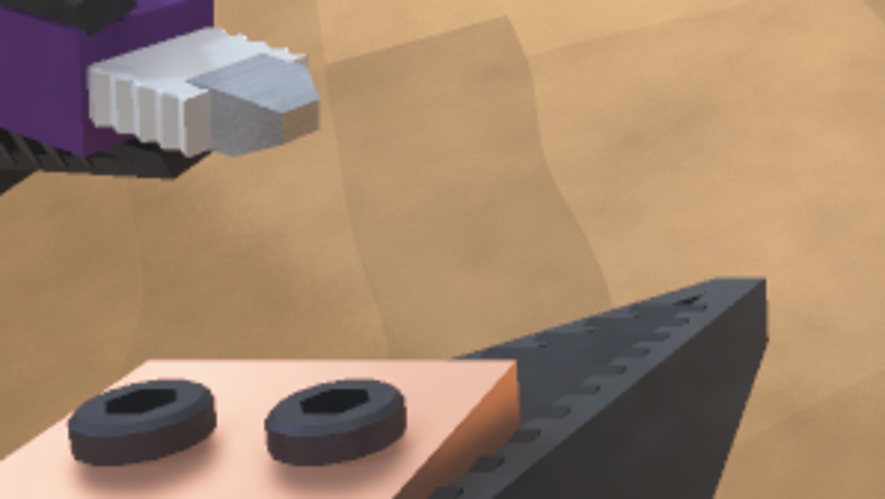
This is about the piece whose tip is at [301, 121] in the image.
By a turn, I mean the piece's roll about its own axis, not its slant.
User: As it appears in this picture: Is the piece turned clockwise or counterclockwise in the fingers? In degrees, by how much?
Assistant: Clockwise, 24°

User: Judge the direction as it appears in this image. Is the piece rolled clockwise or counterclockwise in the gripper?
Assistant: Clockwise
